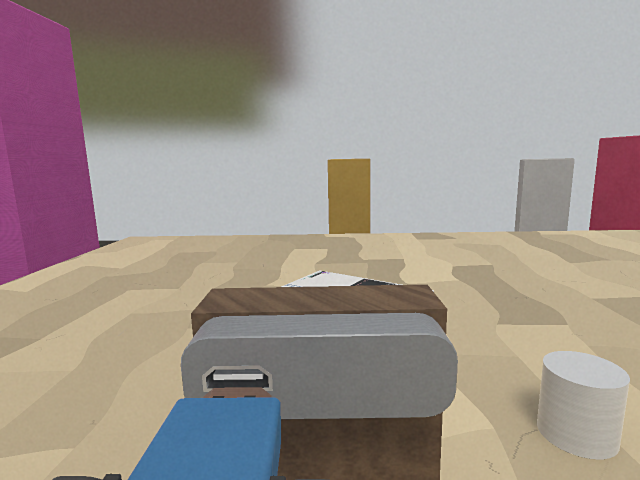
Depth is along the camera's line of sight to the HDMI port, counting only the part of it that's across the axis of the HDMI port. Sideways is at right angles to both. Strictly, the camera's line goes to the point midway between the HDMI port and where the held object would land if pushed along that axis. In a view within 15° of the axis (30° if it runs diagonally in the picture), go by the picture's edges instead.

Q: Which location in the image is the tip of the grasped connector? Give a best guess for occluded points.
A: [238, 397]

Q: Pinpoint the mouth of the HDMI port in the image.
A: [237, 378]

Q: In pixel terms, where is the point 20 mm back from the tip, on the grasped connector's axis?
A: [215, 462]

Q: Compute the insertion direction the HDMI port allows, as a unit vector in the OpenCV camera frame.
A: [0.01, -0.20, 0.98]

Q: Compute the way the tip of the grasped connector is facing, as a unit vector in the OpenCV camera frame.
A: [-0.03, -0.12, 0.99]

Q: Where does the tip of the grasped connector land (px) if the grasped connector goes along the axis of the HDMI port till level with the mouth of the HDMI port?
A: [245, 377]

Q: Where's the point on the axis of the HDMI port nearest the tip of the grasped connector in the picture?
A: [229, 398]

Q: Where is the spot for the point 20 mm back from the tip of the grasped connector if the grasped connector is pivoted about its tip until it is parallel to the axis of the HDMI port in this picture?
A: [211, 471]

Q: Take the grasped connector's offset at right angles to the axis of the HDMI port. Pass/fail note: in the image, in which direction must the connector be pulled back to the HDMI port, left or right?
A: Left

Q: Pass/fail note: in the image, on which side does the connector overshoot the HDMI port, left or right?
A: Right

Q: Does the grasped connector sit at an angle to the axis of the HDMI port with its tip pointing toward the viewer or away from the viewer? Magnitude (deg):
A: away, 5°

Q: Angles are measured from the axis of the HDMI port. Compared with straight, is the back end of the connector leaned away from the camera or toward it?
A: Toward the camera

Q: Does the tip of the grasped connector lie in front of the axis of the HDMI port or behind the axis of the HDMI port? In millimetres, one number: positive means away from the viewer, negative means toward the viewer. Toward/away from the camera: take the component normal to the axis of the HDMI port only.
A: -1

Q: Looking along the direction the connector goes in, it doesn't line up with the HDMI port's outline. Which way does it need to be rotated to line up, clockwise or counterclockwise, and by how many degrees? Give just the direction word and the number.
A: counterclockwise 2

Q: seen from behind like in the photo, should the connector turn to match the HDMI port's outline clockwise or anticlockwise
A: anticlockwise

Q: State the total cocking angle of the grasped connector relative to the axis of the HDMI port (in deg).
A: 5°
